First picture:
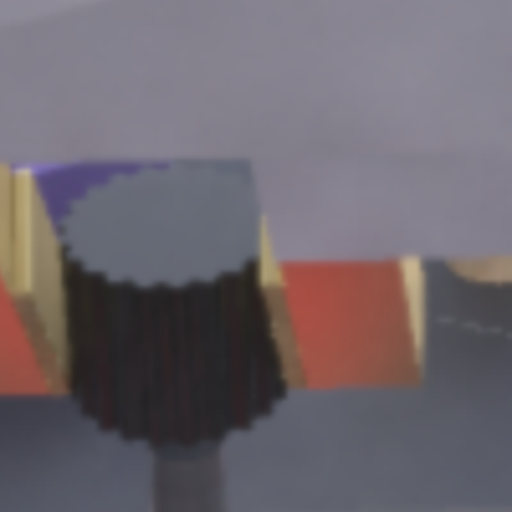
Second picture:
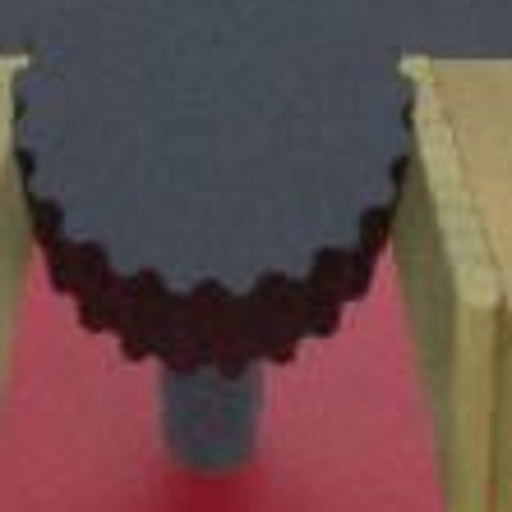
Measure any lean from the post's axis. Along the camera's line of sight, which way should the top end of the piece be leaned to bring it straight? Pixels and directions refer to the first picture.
Away from the camera
